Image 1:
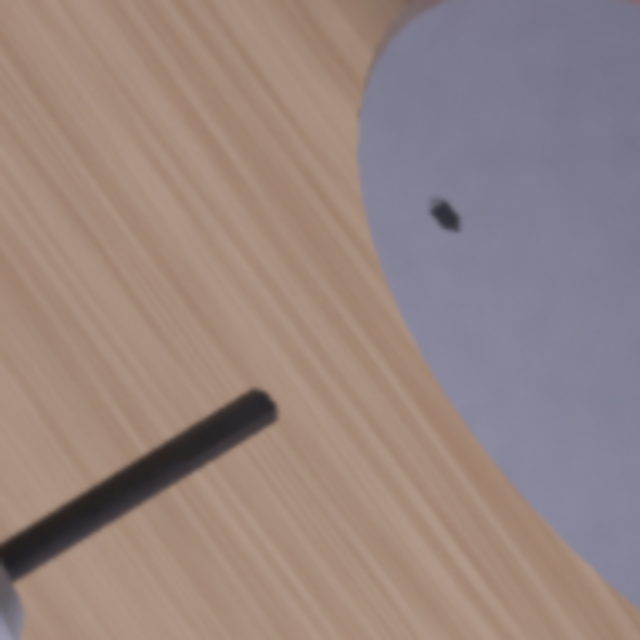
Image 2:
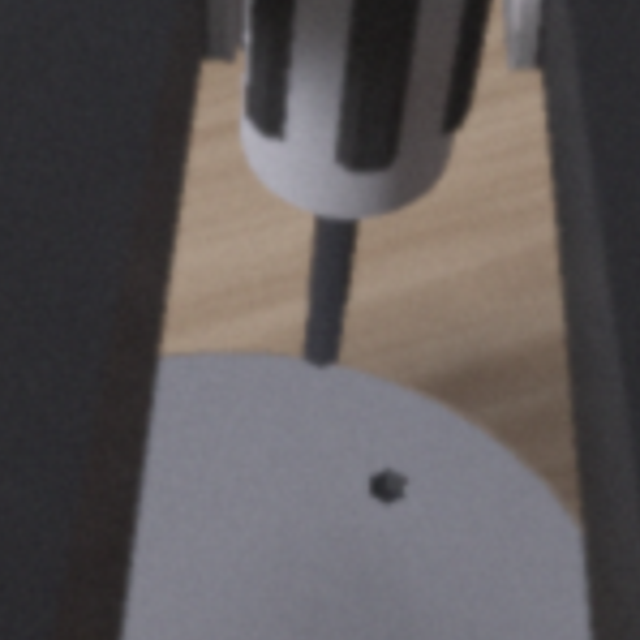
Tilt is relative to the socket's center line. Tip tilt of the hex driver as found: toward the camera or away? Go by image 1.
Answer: As found, the tip is tilted 3° away from the camera.
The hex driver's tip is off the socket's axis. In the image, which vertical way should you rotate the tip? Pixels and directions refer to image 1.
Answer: Up
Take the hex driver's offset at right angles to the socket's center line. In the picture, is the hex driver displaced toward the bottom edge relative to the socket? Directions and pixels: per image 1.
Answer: Yes
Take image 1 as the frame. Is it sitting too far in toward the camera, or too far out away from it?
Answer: Too far out away from it
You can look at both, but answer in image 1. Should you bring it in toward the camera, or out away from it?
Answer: In toward the camera
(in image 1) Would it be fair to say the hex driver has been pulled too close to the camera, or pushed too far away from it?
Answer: pushed
